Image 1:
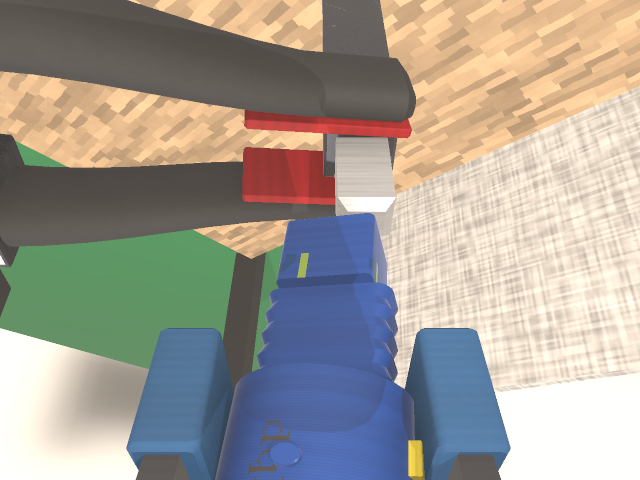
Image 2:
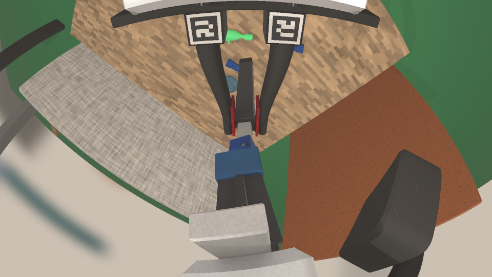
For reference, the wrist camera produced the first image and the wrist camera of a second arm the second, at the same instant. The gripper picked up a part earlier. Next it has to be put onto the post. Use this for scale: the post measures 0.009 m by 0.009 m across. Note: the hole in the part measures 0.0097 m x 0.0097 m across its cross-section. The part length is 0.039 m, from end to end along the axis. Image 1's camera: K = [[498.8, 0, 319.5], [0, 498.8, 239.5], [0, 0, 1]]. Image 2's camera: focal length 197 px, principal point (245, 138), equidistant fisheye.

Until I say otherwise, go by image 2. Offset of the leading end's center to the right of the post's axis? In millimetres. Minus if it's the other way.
-0.7

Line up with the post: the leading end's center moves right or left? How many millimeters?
right, 0.7 mm

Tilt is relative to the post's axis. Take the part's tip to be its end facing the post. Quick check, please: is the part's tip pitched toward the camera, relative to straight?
No

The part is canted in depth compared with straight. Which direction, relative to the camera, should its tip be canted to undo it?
Toward the camera

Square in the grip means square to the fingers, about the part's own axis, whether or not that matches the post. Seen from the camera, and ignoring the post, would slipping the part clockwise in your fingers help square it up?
Yes

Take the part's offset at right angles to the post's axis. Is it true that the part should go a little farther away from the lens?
Yes

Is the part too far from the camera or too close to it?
Too close to the camera, by 4.2 mm.

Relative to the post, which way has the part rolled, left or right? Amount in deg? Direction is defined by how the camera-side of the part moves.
left, 15°

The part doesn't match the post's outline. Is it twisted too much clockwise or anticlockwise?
anticlockwise
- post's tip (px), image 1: (365, 224)
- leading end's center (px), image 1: (339, 244)
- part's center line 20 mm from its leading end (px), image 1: (327, 364)
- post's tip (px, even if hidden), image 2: (244, 144)
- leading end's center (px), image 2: (243, 144)
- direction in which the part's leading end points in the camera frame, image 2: [0.03, -0.65, 0.76]
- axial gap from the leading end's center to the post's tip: 4.1 mm
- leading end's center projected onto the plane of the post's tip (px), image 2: (243, 139)
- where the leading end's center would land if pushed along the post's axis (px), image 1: (338, 224)
